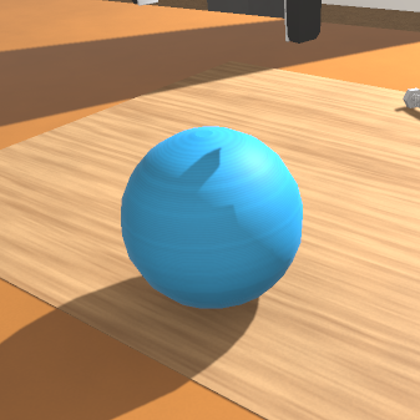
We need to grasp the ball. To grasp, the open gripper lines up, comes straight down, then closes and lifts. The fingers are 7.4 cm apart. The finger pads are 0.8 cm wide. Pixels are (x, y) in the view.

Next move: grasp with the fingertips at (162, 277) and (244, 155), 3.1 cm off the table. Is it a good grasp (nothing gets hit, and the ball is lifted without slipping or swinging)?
Yes.
